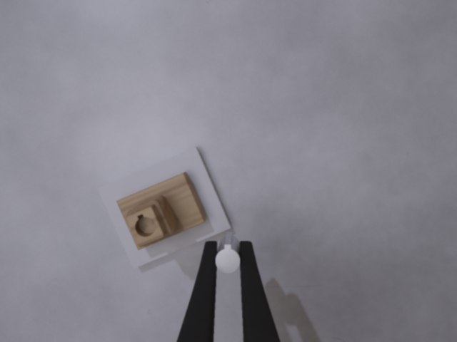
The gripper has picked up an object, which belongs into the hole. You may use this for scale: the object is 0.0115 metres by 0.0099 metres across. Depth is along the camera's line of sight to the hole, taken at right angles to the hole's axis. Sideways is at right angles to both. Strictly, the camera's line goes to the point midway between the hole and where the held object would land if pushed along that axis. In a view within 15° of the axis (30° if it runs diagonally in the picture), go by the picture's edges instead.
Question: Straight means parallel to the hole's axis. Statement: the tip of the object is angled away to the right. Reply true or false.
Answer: true

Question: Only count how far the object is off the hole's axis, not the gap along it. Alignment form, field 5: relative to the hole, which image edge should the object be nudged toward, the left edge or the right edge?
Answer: Left edge

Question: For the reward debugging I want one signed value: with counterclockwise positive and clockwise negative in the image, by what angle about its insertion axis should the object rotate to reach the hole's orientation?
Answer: 23°
